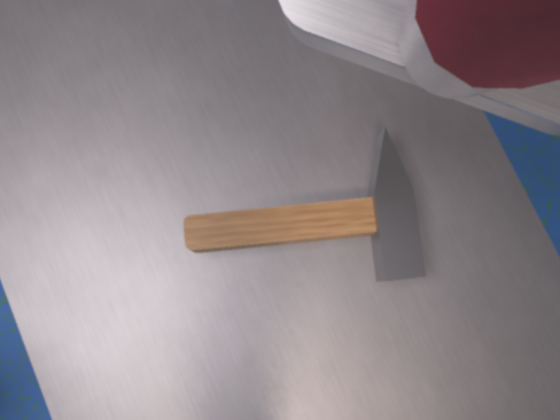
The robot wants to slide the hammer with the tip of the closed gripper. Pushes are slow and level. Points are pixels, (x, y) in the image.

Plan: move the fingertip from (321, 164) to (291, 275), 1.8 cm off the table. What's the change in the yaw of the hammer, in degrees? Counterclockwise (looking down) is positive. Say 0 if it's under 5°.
45
